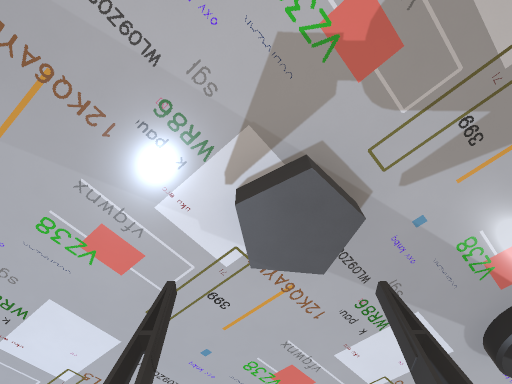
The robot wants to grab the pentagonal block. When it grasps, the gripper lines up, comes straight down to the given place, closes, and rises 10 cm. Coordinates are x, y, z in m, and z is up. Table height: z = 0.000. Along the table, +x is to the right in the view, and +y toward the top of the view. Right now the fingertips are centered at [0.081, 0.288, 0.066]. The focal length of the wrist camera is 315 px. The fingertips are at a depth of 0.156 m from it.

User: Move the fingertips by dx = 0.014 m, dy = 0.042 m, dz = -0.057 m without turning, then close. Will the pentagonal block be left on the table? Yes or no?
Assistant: Yes

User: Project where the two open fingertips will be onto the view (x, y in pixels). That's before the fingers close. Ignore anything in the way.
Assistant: [211, 162] and [379, 163]

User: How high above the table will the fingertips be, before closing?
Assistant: 0.010 m

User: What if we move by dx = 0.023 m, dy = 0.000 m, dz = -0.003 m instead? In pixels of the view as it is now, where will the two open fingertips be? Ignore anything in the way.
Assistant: [223, 282] and [419, 282]
